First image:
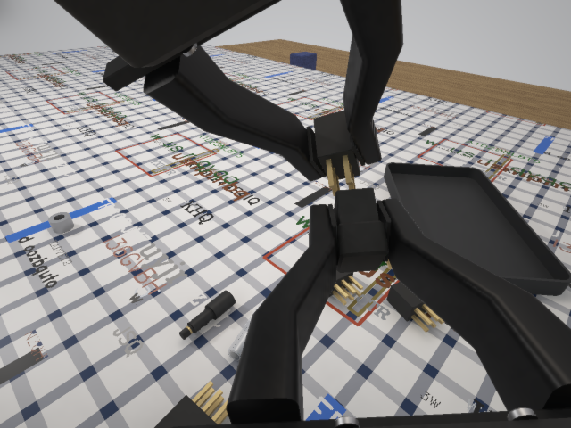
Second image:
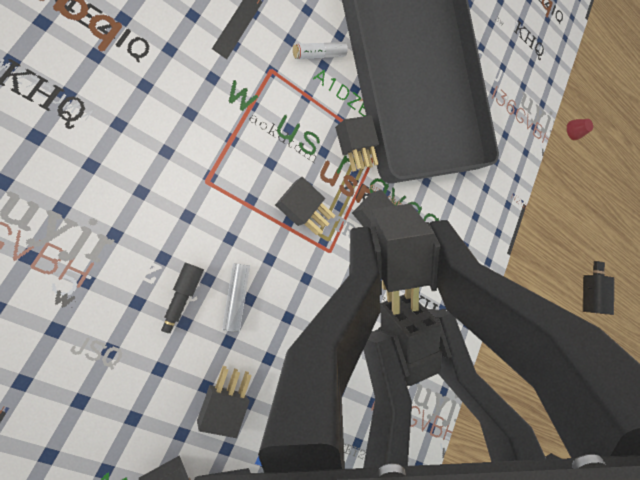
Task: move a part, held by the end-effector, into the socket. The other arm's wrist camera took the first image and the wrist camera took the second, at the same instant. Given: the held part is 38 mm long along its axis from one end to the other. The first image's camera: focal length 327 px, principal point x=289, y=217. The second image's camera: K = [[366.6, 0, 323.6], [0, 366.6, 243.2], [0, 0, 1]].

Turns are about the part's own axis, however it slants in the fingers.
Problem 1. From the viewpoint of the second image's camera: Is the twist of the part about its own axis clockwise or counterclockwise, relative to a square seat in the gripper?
counterclockwise
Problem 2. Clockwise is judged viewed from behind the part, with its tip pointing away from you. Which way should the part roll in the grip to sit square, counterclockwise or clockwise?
clockwise
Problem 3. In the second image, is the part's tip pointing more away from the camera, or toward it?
away
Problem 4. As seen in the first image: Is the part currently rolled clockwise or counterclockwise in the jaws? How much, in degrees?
clockwise, 8 degrees
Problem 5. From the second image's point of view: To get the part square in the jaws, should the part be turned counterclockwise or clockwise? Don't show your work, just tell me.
clockwise
